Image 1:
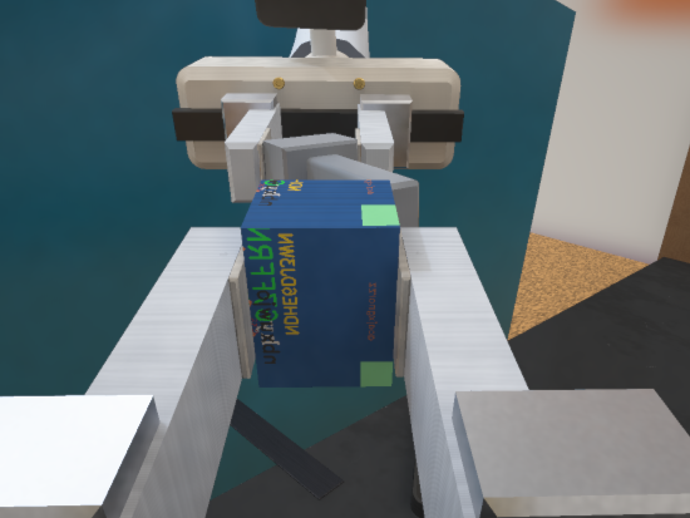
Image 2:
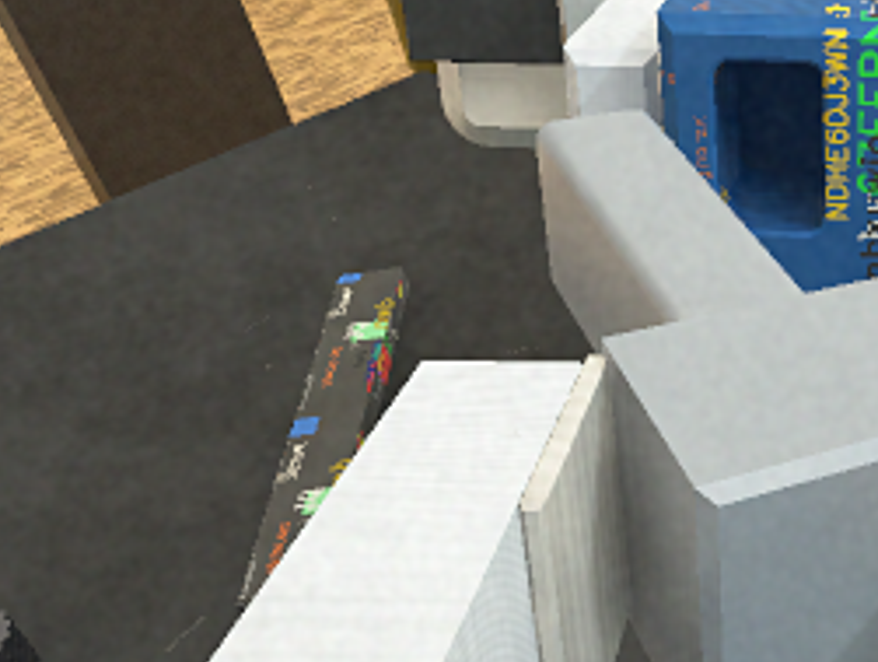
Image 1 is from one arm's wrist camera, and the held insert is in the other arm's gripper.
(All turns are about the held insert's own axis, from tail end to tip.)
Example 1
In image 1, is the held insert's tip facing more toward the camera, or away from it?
Toward

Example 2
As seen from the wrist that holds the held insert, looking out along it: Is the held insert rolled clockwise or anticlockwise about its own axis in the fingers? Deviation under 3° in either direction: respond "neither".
neither

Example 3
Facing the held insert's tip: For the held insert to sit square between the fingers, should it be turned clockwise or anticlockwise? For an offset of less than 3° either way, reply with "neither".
neither
